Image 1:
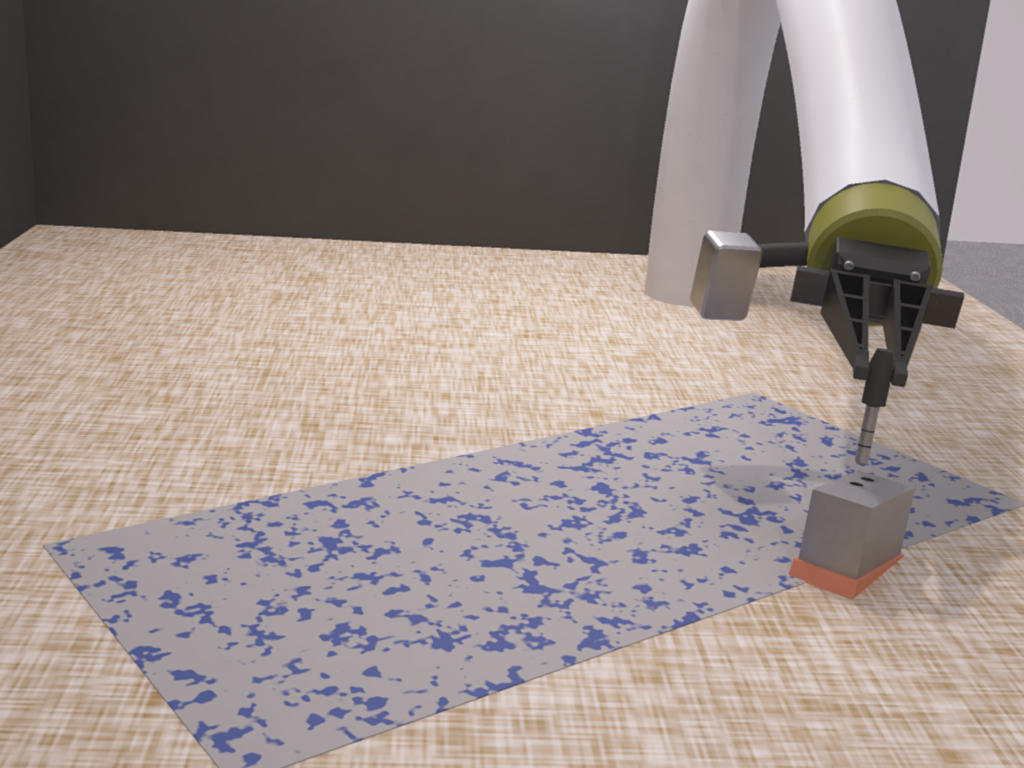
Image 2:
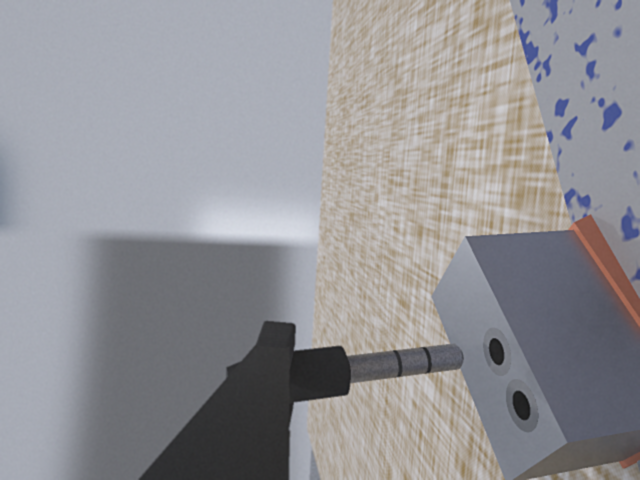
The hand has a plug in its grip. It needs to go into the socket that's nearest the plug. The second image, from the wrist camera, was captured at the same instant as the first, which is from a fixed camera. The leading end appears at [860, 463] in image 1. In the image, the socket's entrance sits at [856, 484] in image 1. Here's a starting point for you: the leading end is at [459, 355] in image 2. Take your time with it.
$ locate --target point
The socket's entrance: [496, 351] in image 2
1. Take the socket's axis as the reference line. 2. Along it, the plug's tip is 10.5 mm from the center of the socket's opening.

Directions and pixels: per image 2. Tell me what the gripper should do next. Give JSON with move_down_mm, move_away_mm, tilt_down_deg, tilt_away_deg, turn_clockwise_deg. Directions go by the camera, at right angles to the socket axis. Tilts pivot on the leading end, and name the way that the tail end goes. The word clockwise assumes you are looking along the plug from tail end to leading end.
{"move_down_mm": 0.1, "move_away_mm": 0.0, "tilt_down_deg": 0, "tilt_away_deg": 0, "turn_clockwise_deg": 0}
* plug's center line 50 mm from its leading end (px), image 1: [881, 363]
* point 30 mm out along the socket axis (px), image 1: [869, 424]
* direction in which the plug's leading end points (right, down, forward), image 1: [-0.14, 0.96, 0.23]
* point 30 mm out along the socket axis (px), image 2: [385, 365]
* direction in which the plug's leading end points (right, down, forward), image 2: [0.97, -0.05, 0.25]
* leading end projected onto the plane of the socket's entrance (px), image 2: [496, 351]
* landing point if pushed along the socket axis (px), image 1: [856, 484]
